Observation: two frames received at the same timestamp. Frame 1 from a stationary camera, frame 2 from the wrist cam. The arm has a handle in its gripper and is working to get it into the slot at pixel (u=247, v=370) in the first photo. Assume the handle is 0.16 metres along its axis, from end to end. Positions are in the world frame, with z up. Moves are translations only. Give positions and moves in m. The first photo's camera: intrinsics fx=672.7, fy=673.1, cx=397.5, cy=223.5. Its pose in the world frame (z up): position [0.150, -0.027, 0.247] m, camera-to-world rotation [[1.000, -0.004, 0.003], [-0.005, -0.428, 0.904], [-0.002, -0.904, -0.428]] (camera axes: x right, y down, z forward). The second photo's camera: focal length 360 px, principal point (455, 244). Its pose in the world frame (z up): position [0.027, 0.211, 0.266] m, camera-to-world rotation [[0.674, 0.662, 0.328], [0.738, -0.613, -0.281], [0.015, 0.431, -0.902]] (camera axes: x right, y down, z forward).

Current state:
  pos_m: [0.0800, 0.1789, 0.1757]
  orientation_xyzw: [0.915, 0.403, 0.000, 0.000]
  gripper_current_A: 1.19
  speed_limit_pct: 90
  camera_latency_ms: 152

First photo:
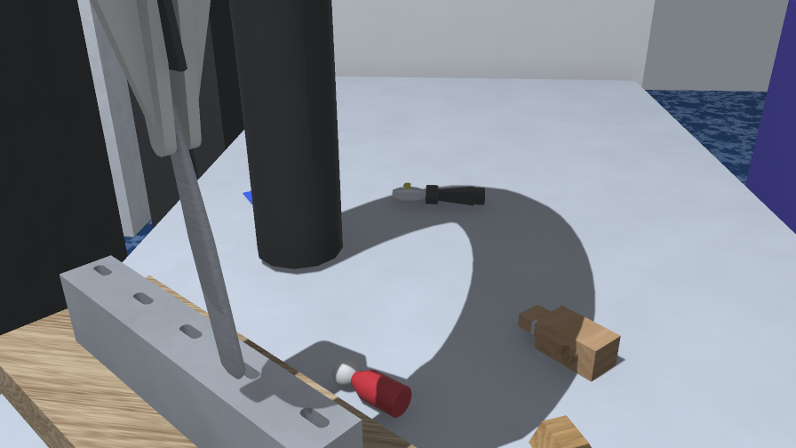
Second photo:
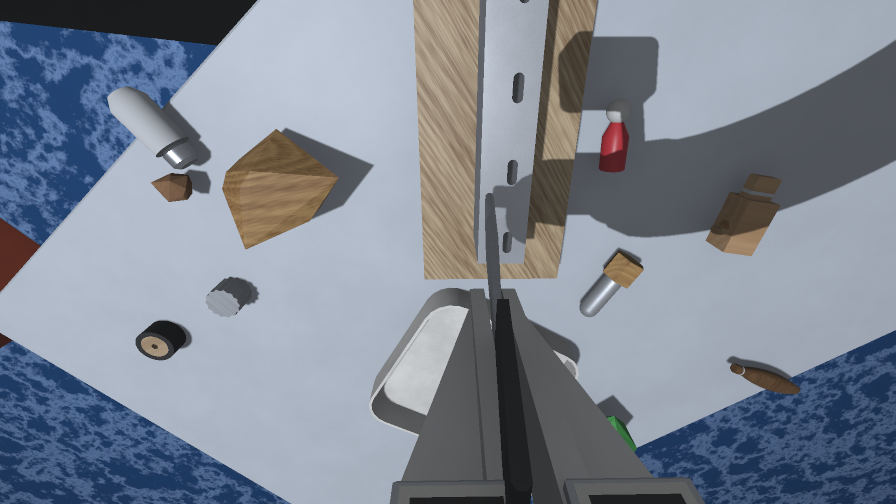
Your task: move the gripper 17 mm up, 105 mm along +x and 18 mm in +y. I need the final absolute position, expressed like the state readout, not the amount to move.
[0.1850, 0.1969, 0.1927]

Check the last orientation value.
[0.915, 0.403, 0.000, 0.000]
